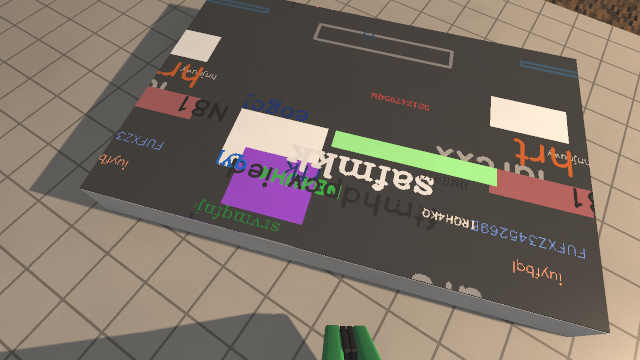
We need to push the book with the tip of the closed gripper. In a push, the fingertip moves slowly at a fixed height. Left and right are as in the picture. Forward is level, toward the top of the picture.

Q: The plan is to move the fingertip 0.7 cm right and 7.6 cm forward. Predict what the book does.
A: It slides along with almost no turn.

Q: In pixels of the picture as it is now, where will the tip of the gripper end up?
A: (356, 153)

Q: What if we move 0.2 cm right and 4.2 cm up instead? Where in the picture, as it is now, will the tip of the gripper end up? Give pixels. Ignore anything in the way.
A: (375, 356)

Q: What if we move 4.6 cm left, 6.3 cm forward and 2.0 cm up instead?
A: (212, 151)

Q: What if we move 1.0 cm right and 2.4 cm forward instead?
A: (370, 281)
